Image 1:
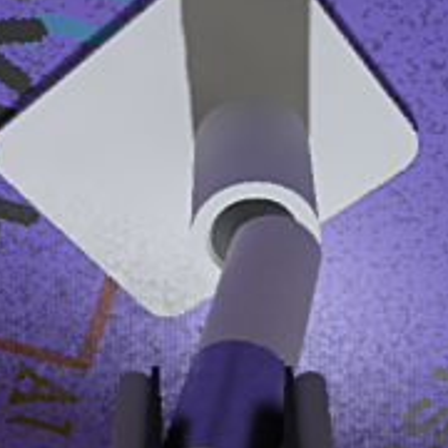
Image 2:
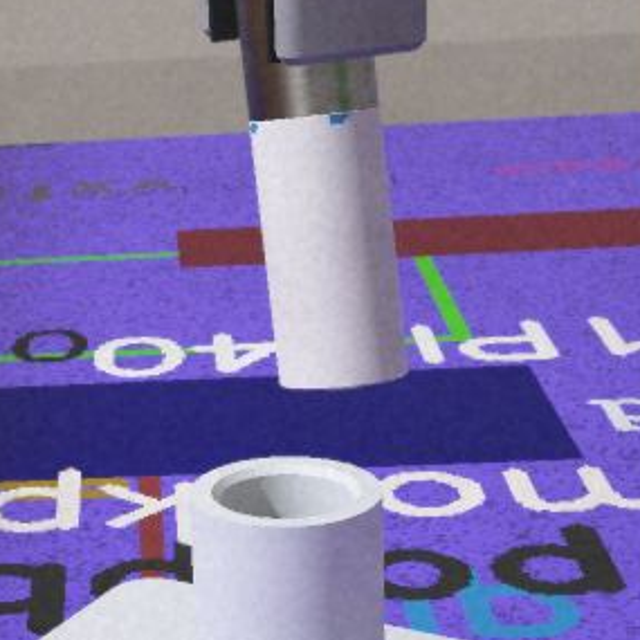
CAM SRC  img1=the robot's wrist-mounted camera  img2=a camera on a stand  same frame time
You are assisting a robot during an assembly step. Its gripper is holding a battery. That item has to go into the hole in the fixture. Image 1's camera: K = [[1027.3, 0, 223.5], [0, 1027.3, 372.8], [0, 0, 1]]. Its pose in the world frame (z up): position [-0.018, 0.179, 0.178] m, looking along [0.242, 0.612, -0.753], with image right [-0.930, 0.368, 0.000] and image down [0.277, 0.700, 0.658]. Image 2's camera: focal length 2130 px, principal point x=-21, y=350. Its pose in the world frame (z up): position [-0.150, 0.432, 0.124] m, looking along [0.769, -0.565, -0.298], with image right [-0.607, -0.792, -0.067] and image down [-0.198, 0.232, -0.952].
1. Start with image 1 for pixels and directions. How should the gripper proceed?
Tilt the battery's rear end 11 deg right, pivoting on its tip. Shift the battery 3.3 mm left and 6.0 mm farther from the camera. Then push it straight in.
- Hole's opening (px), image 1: x=255, y=239
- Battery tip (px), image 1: x=276, y=253
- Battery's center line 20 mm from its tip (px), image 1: x=254, y=334
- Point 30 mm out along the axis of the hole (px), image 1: x=260, y=354
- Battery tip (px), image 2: x=344, y=380
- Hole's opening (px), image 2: x=285, y=490
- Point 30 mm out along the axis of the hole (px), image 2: x=279, y=236
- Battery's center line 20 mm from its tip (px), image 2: x=324, y=203
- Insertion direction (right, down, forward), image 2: [0.07, 0.95, 0.30]
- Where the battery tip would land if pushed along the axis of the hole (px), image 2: x=346, y=490
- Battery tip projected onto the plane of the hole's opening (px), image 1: x=273, y=207
